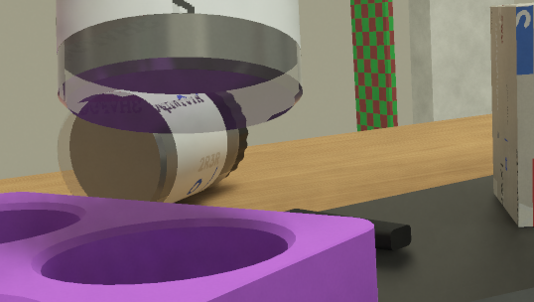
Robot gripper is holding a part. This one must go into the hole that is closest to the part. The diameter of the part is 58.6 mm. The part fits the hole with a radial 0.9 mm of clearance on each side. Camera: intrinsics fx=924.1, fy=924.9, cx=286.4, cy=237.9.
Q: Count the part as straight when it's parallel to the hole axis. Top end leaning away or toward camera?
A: away

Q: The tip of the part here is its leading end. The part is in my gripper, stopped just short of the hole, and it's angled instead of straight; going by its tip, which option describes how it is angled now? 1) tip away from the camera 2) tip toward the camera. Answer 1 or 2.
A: 2

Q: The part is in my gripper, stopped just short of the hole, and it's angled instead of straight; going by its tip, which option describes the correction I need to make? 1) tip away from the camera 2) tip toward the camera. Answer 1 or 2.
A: 1

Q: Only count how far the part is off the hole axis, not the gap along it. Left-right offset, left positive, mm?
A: -7.5 mm

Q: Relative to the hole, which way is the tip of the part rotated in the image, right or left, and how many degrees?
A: Left, 4 degrees

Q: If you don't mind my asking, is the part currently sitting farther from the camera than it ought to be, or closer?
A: farther
